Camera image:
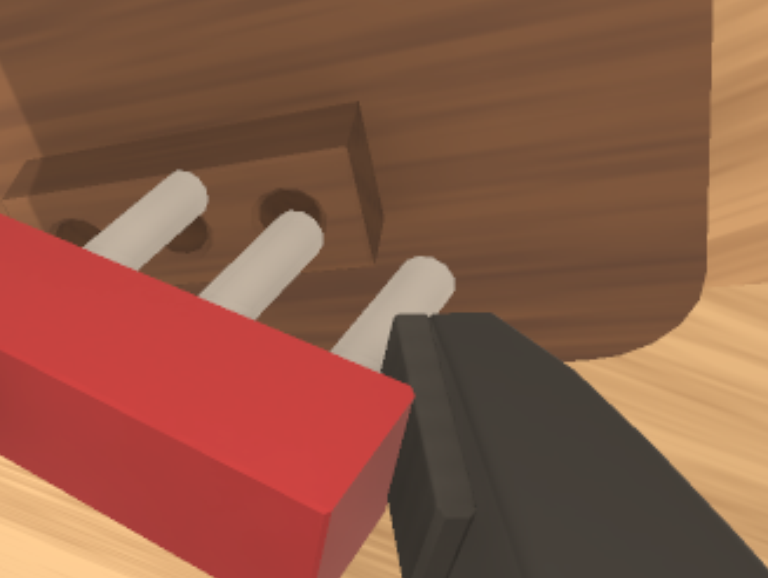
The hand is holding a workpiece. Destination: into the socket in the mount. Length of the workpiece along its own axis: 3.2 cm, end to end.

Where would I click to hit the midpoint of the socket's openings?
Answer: [177, 234]

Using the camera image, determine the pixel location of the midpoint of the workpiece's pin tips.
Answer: [299, 233]

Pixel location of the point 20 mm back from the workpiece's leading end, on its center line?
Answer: [177, 357]

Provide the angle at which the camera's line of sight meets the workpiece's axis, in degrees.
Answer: 42

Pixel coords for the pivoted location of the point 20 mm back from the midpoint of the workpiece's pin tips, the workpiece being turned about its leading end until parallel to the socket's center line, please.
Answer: [253, 390]

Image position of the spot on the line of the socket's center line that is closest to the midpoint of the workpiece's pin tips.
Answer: [155, 286]

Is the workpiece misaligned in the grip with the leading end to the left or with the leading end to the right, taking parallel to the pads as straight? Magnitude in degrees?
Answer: 34° right

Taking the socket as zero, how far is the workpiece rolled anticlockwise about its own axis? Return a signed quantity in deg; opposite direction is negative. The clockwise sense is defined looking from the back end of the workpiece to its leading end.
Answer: -19

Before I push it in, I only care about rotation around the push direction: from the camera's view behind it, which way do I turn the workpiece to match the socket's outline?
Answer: Counterclockwise

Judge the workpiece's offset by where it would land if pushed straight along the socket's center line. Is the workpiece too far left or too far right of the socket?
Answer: right

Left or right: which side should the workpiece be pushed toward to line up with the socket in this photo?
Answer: left

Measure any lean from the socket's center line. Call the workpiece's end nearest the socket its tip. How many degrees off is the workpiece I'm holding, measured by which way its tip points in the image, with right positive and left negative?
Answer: 19°

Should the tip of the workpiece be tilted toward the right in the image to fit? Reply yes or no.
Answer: no

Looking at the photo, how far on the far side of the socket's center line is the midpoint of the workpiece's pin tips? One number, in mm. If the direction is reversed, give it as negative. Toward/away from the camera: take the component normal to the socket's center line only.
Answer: -11.9

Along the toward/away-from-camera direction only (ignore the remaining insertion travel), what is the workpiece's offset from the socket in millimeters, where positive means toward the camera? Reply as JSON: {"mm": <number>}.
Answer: {"mm": 11.9}
